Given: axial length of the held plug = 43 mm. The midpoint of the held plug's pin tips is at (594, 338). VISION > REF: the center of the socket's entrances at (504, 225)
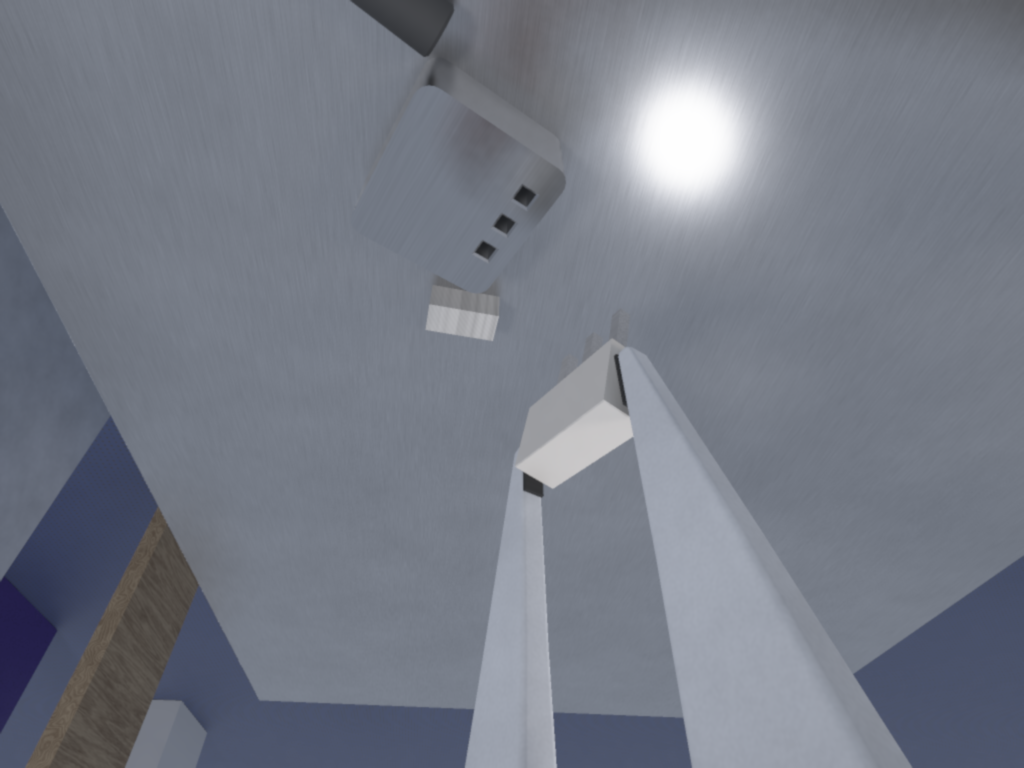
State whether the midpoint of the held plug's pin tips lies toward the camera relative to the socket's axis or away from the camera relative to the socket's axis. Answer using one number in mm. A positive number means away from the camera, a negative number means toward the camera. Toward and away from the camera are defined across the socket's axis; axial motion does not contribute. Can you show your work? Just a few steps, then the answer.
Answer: Tip at (594, 338), socket at (504, 225)
Gap along the axis ≈ 41.4 mm
Pushed straight in, it lands at (582, 262)
Its miss has a component of 44.1 px away from the camera
Scale that way ≈ 2.56 px/mm
Offset = 44.1 / 2.56 = 17.2 mm
=> +17.2

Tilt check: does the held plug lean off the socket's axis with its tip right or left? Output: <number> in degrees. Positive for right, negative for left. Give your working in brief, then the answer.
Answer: Tip at (594, 338)
30 mm back along its center line: (582, 410)
If it were straight, that would be at (606, 411)
The difference has a component of 23.6 px left
At about 3.79 px/mm, that's 23.6 / 3.79 = 6.2 mm
Its tail end leans asin(6.2 / 30) = 12° that way, so its tip points right
=> +12

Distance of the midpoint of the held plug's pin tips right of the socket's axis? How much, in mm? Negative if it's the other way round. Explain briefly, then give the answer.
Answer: Tip at (594, 338), socket at (504, 225)
Gap along the axis ≈ 41.4 mm
Pushed straight in, it lands at (582, 262)
Its miss has a component of 75.3 px right
Scale that way ≈ 2.92 px/mm
Offset = 75.3 / 2.92 = 25.8 mm
=> +25.8

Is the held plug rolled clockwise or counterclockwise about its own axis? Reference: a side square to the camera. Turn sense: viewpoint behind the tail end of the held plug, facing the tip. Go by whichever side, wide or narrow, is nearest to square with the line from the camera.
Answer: clockwise
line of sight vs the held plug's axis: 40°
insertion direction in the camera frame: [0.00, -0.70, 0.72]
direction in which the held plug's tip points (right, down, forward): [0.21, -0.70, 0.69]
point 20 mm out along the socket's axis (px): (503, 258)
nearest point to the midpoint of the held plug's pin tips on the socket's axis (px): (503, 299)
